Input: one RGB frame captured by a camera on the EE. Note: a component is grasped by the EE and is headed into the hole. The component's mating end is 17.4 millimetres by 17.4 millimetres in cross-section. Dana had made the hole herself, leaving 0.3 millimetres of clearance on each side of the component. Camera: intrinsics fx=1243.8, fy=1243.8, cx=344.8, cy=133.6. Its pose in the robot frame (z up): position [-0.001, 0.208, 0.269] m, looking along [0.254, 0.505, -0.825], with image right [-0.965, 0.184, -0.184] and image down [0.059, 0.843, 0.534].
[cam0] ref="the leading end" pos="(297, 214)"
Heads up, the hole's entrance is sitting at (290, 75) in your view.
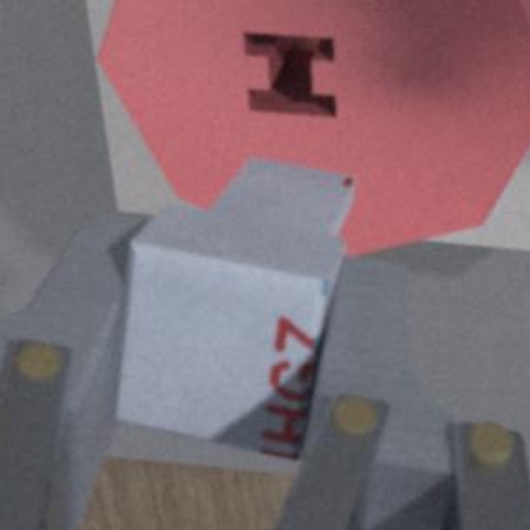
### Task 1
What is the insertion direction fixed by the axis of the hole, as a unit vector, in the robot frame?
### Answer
[0.00, 0.00, -1.00]
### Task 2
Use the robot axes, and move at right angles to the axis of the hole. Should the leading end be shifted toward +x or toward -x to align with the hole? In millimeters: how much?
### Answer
11.8 mm +x
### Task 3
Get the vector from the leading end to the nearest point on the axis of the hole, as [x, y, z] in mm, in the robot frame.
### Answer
[11.8, -0.9, 0.0]
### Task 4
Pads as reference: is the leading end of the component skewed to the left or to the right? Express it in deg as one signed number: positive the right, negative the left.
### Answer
4
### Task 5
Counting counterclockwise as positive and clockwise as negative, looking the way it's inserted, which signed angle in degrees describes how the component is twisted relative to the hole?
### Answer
-7°
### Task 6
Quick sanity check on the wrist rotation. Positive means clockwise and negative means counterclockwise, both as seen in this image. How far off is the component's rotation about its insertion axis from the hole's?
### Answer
7°
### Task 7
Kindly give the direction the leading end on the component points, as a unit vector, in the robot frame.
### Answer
[0.09, 0.30, -0.95]
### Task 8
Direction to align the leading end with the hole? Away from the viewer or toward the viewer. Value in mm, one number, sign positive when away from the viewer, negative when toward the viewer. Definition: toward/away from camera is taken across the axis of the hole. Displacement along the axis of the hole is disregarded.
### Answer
5.2
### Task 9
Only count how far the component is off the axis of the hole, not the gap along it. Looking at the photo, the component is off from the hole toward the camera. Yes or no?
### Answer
Yes
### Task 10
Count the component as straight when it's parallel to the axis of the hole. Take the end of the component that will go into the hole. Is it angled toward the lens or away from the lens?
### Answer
Away from the lens
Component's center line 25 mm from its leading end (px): (266, 267)
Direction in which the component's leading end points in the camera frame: [0.15, -0.25, 0.96]
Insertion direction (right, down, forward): [0.18, -0.53, 0.83]
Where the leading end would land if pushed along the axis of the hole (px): (348, 75)
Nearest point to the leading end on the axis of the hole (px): (229, 212)
